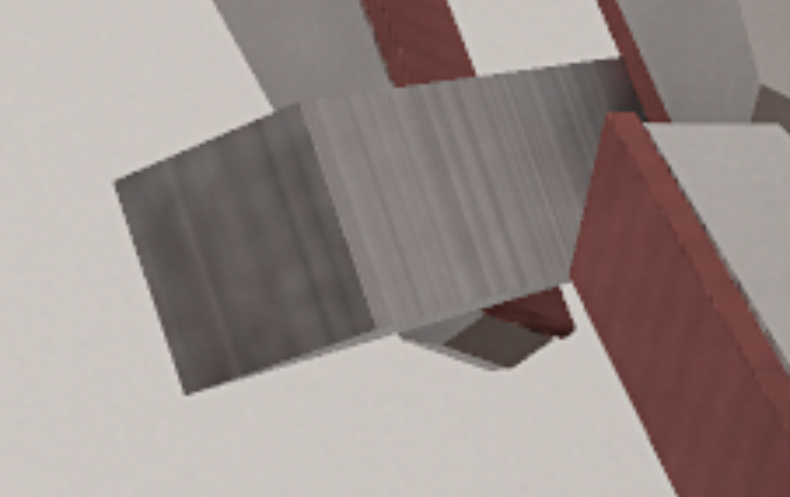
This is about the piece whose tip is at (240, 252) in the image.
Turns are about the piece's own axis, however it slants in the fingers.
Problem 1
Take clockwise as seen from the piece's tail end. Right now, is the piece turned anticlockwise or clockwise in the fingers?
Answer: Anticlockwise
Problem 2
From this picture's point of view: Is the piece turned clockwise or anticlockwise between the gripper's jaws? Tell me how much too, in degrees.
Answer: Clockwise, 15°
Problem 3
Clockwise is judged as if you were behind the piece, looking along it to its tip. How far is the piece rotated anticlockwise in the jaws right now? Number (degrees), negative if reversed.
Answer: 15
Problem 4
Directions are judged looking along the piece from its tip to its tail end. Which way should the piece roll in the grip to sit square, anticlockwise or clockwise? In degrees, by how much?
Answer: Anticlockwise, 15°
